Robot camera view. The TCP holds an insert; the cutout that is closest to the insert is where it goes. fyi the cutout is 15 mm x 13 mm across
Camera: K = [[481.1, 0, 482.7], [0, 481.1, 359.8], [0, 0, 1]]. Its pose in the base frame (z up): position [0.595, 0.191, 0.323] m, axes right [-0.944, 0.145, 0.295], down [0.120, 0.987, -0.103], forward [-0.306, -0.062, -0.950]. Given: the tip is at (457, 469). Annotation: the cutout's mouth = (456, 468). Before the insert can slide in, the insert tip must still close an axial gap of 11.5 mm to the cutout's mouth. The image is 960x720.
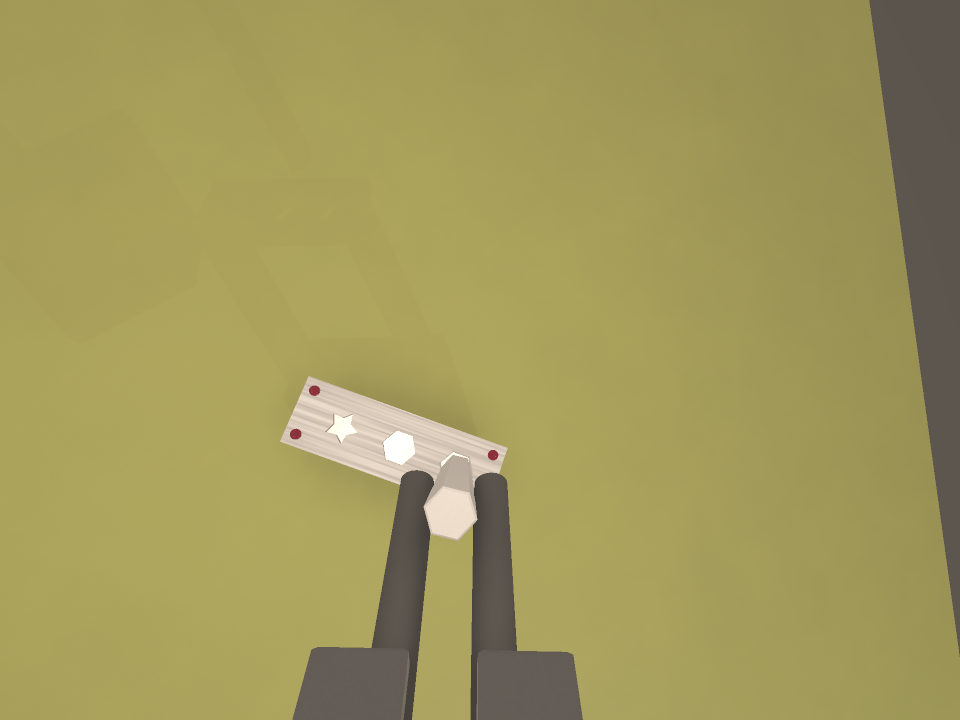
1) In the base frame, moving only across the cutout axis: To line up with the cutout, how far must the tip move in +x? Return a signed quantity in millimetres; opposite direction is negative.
0.3
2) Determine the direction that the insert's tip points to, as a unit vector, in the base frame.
[-0.26, 0.05, -0.97]
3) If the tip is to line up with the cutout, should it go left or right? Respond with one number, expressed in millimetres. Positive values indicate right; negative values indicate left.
-0.3
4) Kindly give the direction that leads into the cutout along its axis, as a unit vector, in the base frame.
[-0.21, 0.12, -0.97]
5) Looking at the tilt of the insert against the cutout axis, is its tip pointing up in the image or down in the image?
Up
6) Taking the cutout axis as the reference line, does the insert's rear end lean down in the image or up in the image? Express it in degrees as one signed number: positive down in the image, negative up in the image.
4.5
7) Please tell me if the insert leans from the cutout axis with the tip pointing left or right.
Right
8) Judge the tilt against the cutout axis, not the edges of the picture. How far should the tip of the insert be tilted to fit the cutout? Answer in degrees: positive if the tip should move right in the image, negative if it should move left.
-1.8°
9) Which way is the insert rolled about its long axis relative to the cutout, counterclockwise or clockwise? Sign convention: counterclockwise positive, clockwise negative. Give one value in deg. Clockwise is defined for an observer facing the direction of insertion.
5.9
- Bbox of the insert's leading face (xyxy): [443, 456, 470, 482]
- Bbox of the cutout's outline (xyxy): [441, 452, 470, 484]
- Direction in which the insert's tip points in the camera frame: [-0.04, 0.11, 0.99]
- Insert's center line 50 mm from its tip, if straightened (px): (459, 474)
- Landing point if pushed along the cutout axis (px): (456, 468)
